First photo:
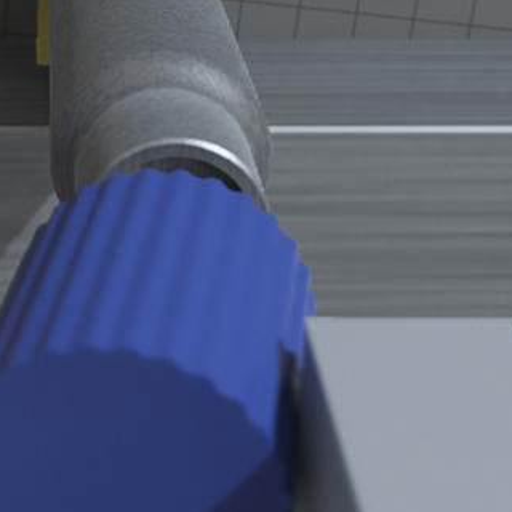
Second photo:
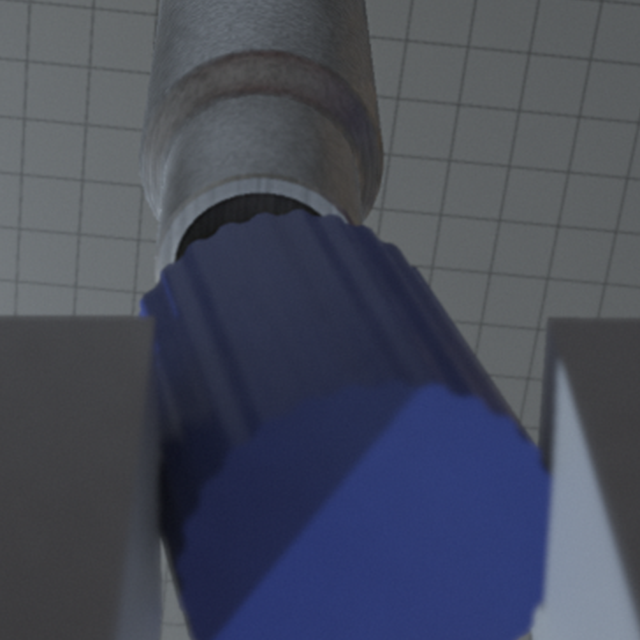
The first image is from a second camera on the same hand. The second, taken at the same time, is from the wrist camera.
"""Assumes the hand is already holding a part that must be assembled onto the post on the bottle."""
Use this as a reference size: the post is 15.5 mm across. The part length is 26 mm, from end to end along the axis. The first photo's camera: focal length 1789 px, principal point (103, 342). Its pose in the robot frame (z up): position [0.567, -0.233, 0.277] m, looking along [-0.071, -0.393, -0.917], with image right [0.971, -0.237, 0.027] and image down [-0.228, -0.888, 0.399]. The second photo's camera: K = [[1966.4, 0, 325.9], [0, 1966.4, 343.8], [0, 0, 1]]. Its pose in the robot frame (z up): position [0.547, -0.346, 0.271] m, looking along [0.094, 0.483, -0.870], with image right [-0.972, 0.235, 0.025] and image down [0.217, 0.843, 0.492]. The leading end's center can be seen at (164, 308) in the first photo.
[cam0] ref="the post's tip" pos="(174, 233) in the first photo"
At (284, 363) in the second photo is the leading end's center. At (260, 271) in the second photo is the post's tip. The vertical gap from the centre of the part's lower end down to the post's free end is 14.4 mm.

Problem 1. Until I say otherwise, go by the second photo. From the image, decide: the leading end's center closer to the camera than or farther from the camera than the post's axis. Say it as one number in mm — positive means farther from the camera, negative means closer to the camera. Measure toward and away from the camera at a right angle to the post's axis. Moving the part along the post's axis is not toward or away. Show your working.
The second photo: leading end at (284, 363), post at (260, 271)
The first photo: leading end at (164, 308), post at (174, 233)
Let g be the gap along the axis, d the offset away from the second photo's camera, and s the offset to the right in the second photo
s ≈ 1.6 mm
In the second photo it looks 6.1 mm out along the axis: 0.46 g + 0.89 d - 0.01 s = 6.1
In the first photo it looks 5.2 mm out along the axis: 0.35 g - 0.92 d - 0.18 s = 5.2
Solving: g = 14.3 mm, d = -0.5 mm
Answer: -0.5
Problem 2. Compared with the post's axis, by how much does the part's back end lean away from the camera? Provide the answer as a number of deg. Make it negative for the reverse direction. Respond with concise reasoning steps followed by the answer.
Leading end at (284, 363)
20 mm back along its center line: (350, 508)
If it were straight, that would be at (286, 537)
The difference has a component of 24.8 px closer to the camera
At about 14.37 px/mm, that's 24.8 / 14.37 = 1.7 mm
Its back end leans asin(1.7 / 20) = 5° that way, so its leading end points farther from the camera
Answer: -5
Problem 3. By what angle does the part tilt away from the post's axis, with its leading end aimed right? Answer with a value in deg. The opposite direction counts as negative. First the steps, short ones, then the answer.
Leading end at (284, 363)
20 mm back along its center line: (350, 508)
If it were straight, that would be at (286, 537)
The difference has a component of 63.1 px right
At about 17.38 px/mm, that's 63.1 / 17.38 = 3.6 mm
Its back end leans asin(3.6 / 20) = 10° that way, so its leading end points left
Answer: -10
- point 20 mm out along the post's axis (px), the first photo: (193, 332)
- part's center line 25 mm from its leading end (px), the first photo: (112, 497)
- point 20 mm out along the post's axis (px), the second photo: (259, 414)
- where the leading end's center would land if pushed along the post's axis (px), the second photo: (283, 265)
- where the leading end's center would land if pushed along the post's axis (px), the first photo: (154, 239)
